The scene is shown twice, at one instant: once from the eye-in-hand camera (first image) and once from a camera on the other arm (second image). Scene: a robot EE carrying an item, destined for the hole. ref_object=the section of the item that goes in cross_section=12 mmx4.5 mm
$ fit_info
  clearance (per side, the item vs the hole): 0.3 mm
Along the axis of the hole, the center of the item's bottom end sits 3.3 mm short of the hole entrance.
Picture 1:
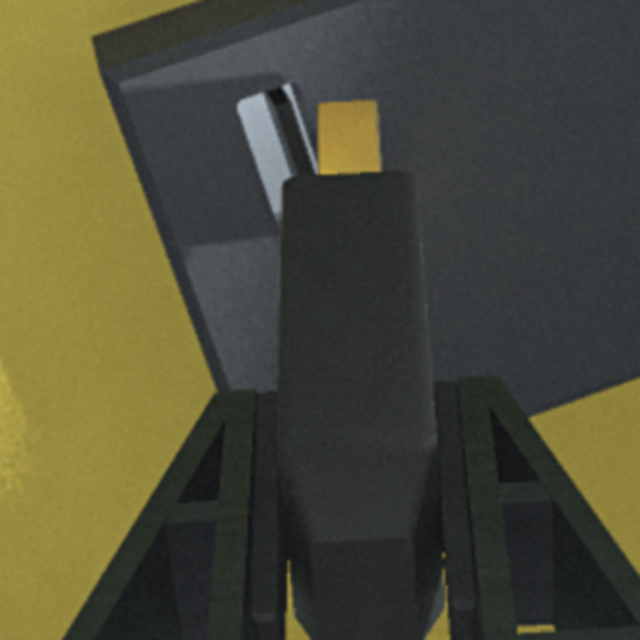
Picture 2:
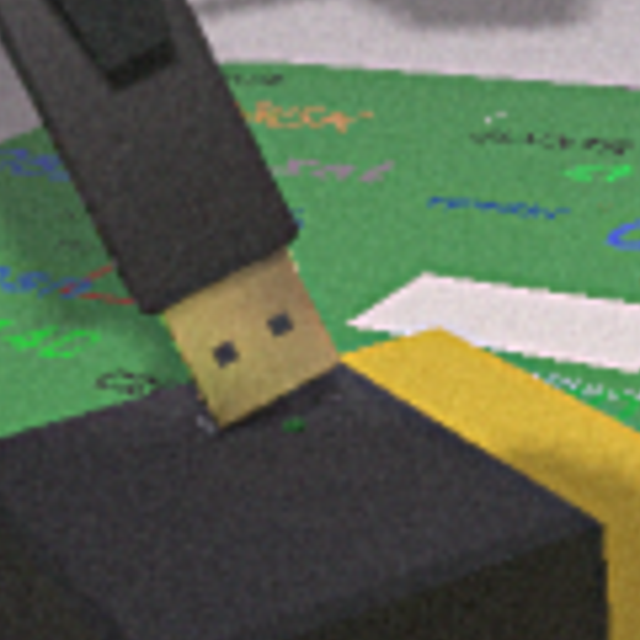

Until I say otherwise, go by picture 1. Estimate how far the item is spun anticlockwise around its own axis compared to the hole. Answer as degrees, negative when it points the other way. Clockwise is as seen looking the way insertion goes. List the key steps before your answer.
Across its tip, its midline runs from (321, 170) to (381, 167)
Matched to the hole, that would run from (323, 176) to (380, 161)
So it's rolled about 13° clockwise
So: -13
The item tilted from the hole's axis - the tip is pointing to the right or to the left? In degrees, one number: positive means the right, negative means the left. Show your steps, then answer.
Tip at (351, 168)
30 mm back along its center line: (359, 414)
If it were straight, that would be at (423, 275)
The difference has a component of 60.0 px to the left
At about 15.54 px/mm, that's 60.0 / 15.54 = 3.9 mm
Its tail end leans asin(3.9 / 30) = 7° that way, so its tip points to the right
So: 7
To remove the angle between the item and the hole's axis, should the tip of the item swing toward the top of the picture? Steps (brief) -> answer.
Tip at (351, 168)
30 mm back along its center line: (359, 414)
If it were straight, that would be at (423, 275)
The difference has a component of 144.1 px toward the bottom of the picture
At about 14.93 px/mm, that's 144.1 / 14.93 = 9.7 mm
Its tail end leans asin(9.7 / 30) = 19° that way, so its tip points toward the top of the picture
So: no
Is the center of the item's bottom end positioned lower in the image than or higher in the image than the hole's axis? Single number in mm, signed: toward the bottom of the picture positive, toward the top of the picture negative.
-0.4
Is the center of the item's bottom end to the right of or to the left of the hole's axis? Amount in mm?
4.1 mm right
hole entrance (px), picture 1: (292, 167)
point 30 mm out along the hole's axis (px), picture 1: (351, 271)
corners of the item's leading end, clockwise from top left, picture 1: (316, 101), (377, 98), (385, 233), (327, 236)
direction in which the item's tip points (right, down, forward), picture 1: [-0.06, -0.60, 0.80]
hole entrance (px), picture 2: (267, 408)
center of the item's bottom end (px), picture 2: (276, 391)
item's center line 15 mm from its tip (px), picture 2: (201, 239)
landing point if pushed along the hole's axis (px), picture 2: (280, 425)
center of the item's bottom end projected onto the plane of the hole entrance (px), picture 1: (345, 159)
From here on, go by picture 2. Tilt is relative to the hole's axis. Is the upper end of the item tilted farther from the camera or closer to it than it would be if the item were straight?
farther
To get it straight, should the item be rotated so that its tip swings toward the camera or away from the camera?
Away from the camera
